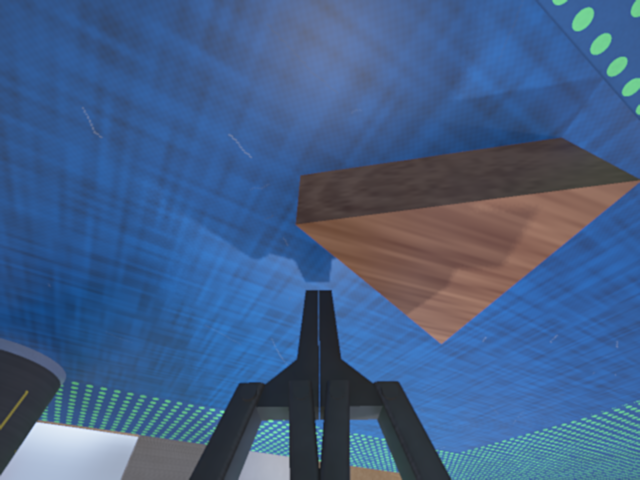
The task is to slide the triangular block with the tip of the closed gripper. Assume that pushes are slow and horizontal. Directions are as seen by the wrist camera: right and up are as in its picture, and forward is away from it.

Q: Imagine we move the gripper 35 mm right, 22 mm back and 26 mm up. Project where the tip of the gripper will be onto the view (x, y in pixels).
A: (422, 234)

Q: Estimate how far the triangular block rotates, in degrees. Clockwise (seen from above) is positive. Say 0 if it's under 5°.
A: 0

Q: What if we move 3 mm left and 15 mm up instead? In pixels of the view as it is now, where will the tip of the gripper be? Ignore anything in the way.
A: (312, 261)
